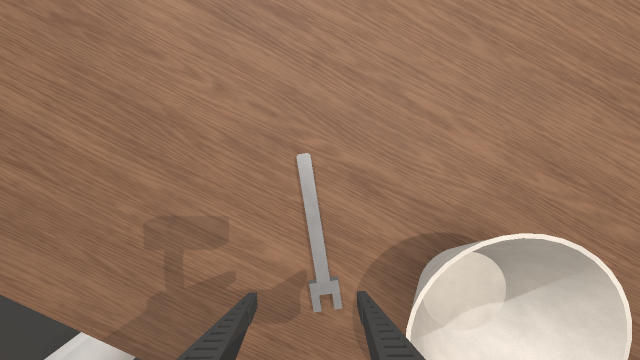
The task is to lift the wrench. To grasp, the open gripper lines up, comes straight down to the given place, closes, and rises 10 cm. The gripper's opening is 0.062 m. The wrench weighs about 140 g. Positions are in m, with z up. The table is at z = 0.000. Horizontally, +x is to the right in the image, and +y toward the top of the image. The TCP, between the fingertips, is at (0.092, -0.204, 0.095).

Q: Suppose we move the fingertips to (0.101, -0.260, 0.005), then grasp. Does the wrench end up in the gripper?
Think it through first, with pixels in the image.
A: Open fingertips: (290, 300) and (351, 300)
Their height above the table: 0.005 m
Way in: clear.
The fingers overlap it by 0.003 m from their tips.
Width at the pads: 0.029 m
Once gripped, the pads press on it about 5° from head-on.
Weight: about 140 g
Center of mass: (317, 240), 0.062 m horizontally from the middle of where it's gripped
The pads can hold that.
Answer: Yes

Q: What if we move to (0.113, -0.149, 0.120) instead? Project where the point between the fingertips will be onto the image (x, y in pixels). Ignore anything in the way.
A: (345, 226)

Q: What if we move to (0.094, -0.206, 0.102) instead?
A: (309, 310)
